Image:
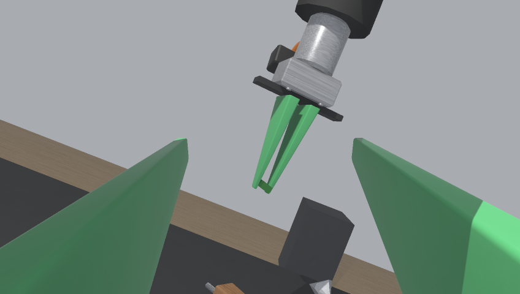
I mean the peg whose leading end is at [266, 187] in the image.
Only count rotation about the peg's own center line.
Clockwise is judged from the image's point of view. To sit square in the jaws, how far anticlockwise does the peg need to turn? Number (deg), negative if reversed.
17
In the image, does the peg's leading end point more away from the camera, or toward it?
Toward
